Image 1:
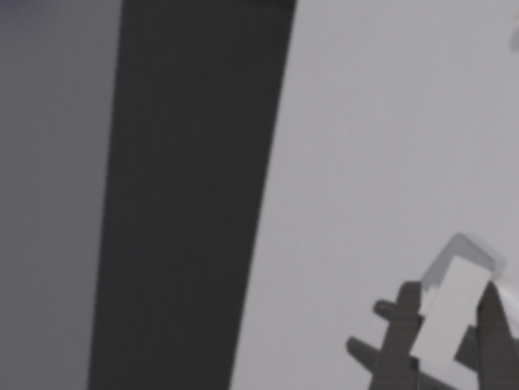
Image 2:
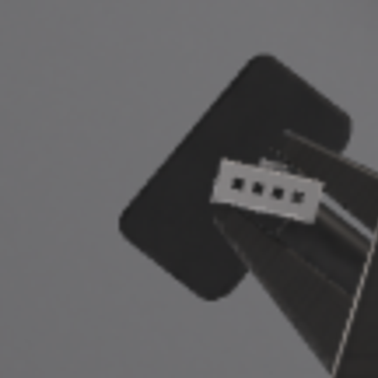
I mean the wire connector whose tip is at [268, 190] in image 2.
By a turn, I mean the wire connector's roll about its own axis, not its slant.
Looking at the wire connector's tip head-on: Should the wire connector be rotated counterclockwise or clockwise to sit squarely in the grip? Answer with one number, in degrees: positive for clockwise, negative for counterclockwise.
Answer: 24
